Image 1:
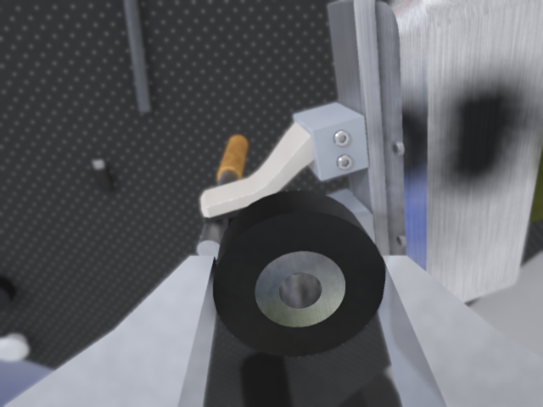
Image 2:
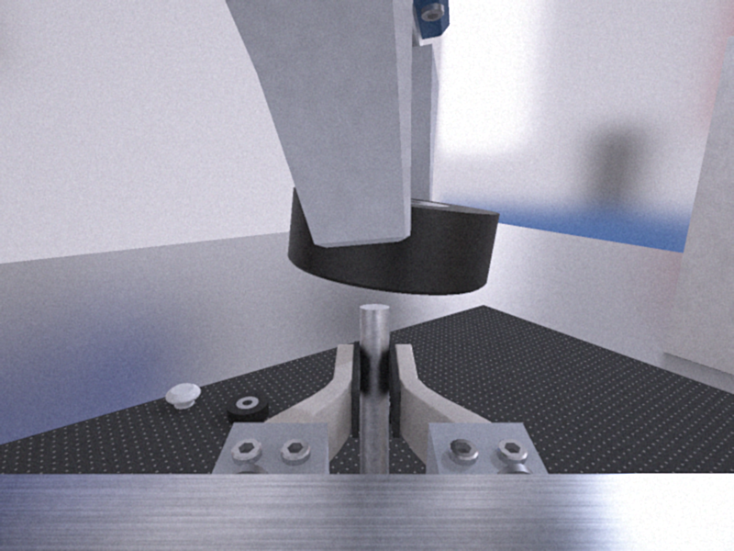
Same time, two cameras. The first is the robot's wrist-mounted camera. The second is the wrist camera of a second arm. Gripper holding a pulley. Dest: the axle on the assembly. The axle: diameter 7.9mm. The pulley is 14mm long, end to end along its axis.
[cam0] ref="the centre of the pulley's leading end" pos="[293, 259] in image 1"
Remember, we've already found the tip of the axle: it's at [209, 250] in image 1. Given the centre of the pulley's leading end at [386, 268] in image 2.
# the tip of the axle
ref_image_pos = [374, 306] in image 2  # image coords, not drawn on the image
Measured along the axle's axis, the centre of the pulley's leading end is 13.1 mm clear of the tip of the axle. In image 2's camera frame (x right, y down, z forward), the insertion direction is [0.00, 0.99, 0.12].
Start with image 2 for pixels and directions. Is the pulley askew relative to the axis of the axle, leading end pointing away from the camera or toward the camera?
away
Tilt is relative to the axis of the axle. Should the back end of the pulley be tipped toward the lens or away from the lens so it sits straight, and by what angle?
Away from the lens, 5.4°
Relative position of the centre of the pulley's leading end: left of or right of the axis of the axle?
right
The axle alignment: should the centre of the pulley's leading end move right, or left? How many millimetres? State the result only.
left, 2.7 mm
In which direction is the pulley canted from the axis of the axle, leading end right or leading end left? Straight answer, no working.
left
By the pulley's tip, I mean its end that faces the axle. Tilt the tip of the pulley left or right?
Right
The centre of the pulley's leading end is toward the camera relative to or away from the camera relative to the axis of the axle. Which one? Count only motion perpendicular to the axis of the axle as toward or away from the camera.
toward
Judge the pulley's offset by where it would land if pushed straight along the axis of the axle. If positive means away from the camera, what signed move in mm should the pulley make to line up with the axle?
+26.0 mm
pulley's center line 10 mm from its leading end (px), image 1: [298, 281]
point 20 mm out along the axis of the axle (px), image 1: [196, 298]
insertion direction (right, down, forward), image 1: [0.00, -0.50, 0.87]
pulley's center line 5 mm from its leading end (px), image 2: [389, 244]
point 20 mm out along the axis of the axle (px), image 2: [374, 231]
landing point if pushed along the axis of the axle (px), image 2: [386, 331]
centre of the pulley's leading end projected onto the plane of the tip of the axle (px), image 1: [291, 231]
